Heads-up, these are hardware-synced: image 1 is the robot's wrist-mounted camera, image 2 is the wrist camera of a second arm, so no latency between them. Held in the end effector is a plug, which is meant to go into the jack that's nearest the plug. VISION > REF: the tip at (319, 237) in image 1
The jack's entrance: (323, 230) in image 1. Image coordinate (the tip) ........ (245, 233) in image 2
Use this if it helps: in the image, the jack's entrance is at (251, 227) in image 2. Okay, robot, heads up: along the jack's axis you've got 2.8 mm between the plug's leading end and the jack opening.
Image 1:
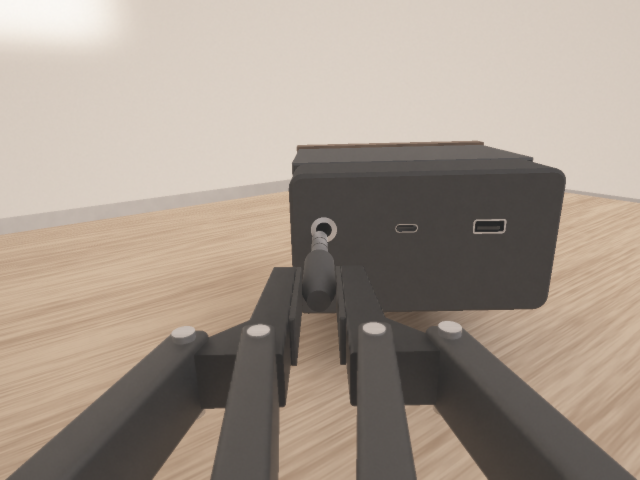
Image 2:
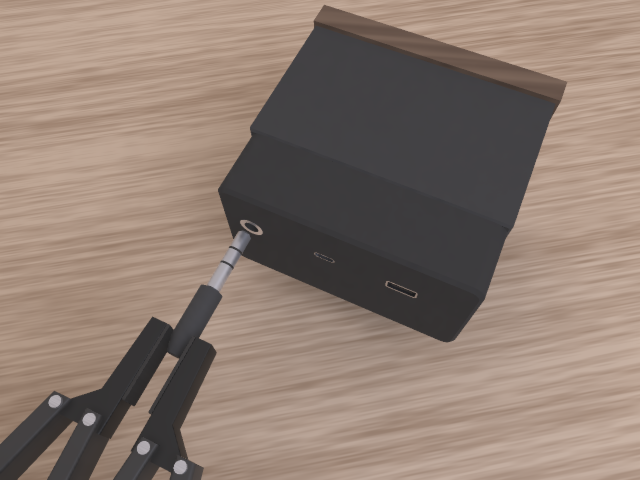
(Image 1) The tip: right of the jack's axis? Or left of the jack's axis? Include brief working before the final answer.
Tip at (319, 237), jack at (323, 230)
Gap along the axis ≈ 2.8 mm
Pushed straight in, it lands at (319, 235)
Its miss has a component of 4.1 px left
Scale that way ≈ 2.34 px/mm
Offset = 4.1 / 2.34 = 1.8 mm
Answer: Left

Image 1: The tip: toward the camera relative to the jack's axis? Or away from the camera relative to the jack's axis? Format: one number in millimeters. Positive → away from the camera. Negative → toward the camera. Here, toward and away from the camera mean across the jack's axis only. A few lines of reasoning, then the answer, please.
Image 1: tip at (319, 237), jack at (323, 230)
Image 2: tip at (245, 233), jack at (251, 227)
Let g be the gap along the axis, d the offset away from image 1's camera, and s the offset to the right in image 1
s ≈ -1.8 mm
In image 1 it looks 3.2 mm out along the axis: 0.28 g + 0.96 d + 0.02 s = 3.2
In image 2 it looks 3.7 mm out along the axis: 0.93 g + 0.35 d - 0.12 s = 3.7
Solving: g = 2.8 mm, d = 2.6 mm
Answer: 2.6

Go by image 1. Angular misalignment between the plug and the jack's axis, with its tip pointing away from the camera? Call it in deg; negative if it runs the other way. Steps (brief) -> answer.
If it were straight, the plug would be seen about 18° from end-on
It's seen about 18° from end-on
Its rear end leans 18 - 18 = 0°
Answer: 0

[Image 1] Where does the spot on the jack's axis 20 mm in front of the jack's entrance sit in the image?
(324, 245)

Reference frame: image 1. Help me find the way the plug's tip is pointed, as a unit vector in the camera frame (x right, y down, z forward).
[0.00, -0.31, 0.95]

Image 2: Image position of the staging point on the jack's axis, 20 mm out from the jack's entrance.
(229, 265)

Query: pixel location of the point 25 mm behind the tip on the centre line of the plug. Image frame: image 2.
(217, 281)

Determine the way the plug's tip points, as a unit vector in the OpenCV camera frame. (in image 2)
[0.42, -0.81, 0.41]

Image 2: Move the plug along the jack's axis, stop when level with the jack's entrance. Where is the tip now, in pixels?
(248, 228)
